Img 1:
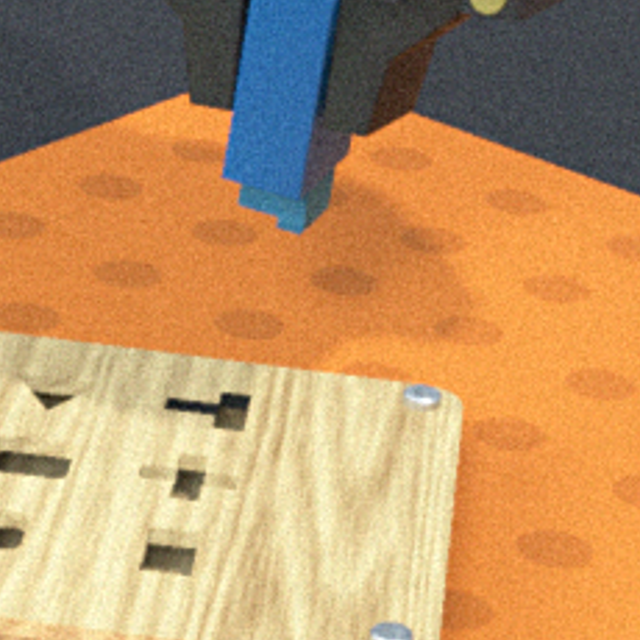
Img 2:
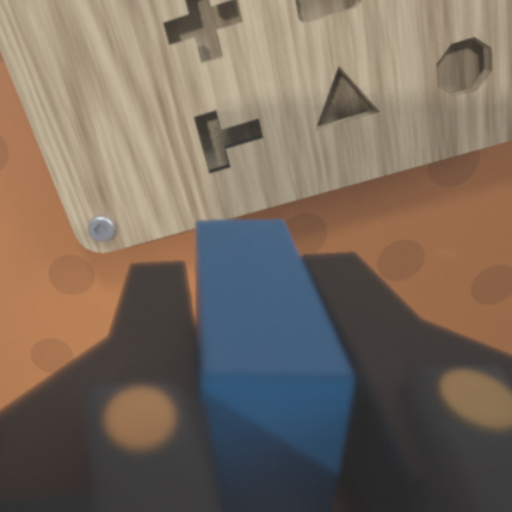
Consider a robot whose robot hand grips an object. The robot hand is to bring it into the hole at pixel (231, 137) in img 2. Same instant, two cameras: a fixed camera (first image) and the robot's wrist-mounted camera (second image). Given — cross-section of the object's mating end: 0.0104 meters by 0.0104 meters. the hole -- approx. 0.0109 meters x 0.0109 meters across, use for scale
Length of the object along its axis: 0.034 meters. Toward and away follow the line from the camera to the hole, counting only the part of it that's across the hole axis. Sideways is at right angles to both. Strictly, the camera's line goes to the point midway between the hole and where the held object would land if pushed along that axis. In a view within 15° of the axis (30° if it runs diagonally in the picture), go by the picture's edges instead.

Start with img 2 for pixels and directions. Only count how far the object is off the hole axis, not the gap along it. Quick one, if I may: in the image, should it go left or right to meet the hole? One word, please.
right
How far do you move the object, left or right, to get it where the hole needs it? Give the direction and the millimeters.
7.7 mm right
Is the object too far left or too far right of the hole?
left
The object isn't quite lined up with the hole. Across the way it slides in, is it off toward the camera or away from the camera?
away
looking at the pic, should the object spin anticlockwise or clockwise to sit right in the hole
anticlockwise
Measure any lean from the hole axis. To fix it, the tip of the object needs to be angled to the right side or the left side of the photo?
It needs to be angled to the left side.
